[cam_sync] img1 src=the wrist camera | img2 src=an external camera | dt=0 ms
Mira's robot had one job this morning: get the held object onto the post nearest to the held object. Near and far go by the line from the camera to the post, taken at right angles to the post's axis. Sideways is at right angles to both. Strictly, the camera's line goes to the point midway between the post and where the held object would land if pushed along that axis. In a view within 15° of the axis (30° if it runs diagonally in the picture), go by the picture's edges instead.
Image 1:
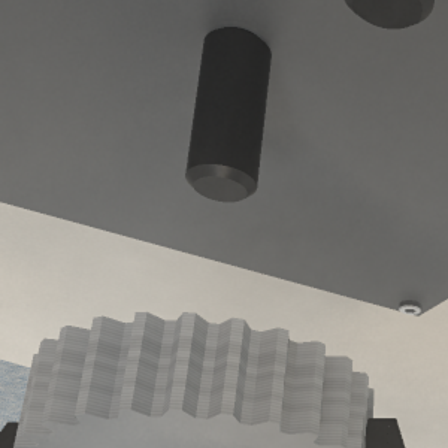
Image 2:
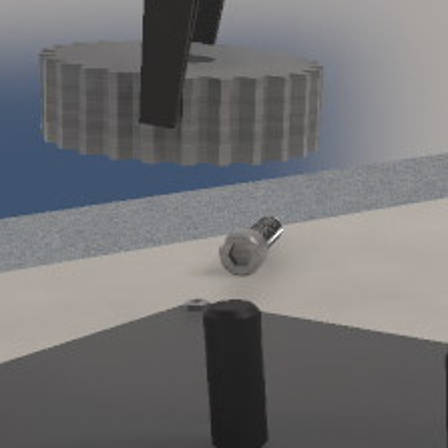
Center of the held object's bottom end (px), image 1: (213, 386)
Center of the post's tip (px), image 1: (220, 189)
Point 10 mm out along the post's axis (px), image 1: (212, 252)
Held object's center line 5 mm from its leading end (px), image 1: (208, 419)
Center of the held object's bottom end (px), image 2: (181, 138)
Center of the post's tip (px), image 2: (231, 305)
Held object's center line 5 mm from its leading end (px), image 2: (182, 107)
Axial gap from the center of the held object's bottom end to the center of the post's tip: 27.6 mm
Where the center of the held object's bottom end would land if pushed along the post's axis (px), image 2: (194, 306)
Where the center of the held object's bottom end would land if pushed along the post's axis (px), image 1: (233, 210)
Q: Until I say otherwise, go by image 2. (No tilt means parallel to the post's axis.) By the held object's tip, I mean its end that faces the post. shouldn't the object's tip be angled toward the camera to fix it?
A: yes
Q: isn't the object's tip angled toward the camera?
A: no
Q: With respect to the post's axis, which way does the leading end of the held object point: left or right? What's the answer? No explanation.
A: Left
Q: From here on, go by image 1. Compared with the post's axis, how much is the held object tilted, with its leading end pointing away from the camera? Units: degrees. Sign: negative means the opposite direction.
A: 5
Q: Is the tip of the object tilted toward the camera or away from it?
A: away
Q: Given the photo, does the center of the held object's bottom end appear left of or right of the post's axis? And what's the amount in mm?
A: Right, 2.1 mm
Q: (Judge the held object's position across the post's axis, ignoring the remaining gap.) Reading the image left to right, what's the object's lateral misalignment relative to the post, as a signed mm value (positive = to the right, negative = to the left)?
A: +2.1 mm
